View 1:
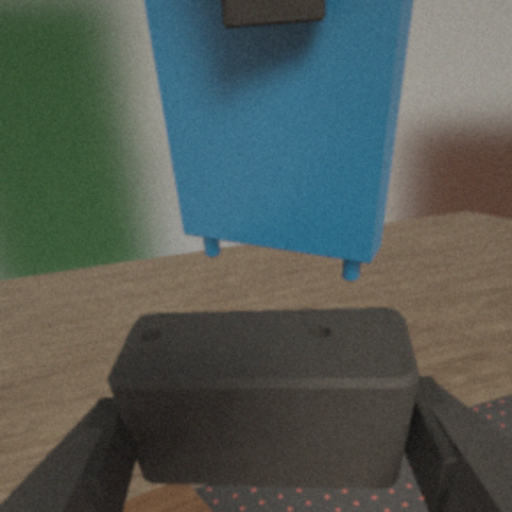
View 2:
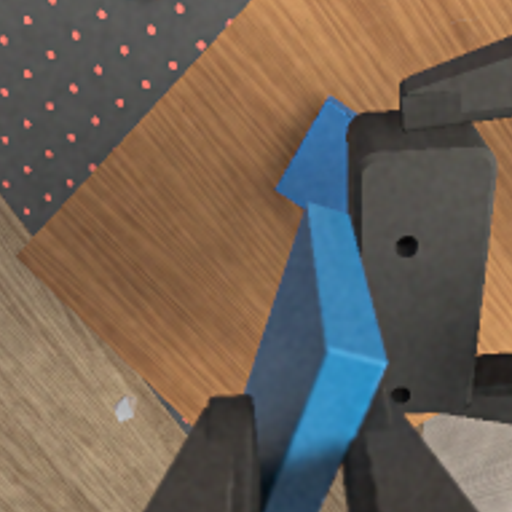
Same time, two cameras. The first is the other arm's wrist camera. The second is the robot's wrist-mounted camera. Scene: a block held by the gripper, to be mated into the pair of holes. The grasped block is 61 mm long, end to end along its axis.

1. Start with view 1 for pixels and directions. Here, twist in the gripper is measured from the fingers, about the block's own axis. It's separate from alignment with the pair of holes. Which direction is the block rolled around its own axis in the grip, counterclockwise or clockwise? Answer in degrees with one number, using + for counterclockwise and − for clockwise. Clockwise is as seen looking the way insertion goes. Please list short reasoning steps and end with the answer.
Across its leading end, its midline runs from [206, 253] to [358, 279]
Square in the fingers, that would run from [197, 267] to [362, 264]
So it's rolled about 21° clockwise
Answer: -21

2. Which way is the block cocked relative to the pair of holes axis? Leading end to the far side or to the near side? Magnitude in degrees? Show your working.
Leading end at [278, 265]
30 mm back along its center line: [274, 129]
If it were straight, that would be at [272, 128]
The difference has a component of 1.6 px to the near side
At about 1.25 px/mm, that's 1.6 / 1.25 = 1.3 mm
Its back end leans asin(1.3 / 30) = 2° that way, so its leading end points to the far side
Answer: 2° to the far side

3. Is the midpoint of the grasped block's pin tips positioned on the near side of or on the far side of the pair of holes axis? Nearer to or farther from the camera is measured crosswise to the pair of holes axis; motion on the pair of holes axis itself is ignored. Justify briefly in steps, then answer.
View 1: leading end at [278, 265], pair of holes at [233, 333]
View 2: leading end at [288, 302], pair of holes at [403, 326]
Let g be the gap along the axis, d the offset away from view 1's camera, and s the offset to the right in view 1
s ≈ 11.6 mm
In view 1 it looks 15.1 mm out along the axis: 0.84 g + 0.54 d - 0.04 s = 15.1
In view 2 it looks -22.2 mm across the axis (right is positive): -0.99 d + 0.11 s = -22.2
Solving: g = 3.3 mm, d = 23.7 mm
Answer: far side

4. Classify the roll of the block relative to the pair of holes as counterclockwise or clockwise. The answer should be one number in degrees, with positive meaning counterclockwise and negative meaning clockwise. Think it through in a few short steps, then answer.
Across its leading end, its midline runs from [206, 253] to [358, 279]
Matched to the pair of holes, that would run from [197, 267] to [362, 264]
So it's rolled about 21° clockwise
Answer: -21

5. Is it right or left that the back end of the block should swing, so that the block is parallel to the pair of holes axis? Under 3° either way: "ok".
ok

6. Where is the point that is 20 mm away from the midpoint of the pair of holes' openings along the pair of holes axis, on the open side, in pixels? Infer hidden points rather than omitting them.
[222, 244]

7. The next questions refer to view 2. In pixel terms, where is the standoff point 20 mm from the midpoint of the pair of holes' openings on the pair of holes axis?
[414, 375]

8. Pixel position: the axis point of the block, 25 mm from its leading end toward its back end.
[292, 363]

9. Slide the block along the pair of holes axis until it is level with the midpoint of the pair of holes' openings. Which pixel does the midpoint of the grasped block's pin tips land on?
[288, 296]

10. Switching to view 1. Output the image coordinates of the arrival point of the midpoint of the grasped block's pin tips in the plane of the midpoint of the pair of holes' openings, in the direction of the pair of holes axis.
[278, 277]

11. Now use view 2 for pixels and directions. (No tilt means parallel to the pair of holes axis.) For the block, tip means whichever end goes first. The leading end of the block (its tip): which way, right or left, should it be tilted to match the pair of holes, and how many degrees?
Right, 2°

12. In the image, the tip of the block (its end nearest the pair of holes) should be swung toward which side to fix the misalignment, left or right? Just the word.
right

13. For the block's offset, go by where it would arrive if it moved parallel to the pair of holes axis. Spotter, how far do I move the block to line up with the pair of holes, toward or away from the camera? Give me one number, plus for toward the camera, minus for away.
-10.7 mm

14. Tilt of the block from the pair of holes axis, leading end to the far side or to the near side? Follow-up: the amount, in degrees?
1° to the far side

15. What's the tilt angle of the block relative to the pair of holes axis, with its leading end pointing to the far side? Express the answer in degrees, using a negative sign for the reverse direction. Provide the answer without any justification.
1
